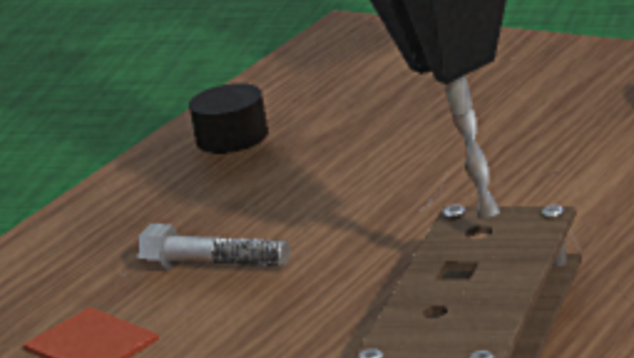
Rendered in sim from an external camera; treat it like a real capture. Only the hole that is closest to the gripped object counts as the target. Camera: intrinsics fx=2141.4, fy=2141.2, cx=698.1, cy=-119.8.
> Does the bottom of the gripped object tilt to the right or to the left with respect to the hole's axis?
right
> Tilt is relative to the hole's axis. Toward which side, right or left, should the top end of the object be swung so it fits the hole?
right
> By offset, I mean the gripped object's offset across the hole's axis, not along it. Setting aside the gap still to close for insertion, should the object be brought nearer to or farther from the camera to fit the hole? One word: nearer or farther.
farther
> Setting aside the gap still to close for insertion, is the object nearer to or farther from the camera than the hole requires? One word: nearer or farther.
nearer
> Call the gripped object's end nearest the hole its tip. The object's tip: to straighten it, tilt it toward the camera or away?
Toward, by 3°.
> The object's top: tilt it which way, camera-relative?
Away from the camera.
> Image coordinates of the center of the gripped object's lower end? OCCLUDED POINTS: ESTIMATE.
[488, 214]
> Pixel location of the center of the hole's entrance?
[478, 232]
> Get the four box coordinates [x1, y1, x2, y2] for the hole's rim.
[465, 225, 491, 238]
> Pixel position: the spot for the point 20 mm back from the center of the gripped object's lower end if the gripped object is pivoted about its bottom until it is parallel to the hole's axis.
[480, 152]
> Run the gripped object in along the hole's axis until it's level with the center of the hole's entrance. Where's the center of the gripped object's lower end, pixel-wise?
[491, 239]
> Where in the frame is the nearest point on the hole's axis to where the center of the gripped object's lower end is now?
[475, 207]
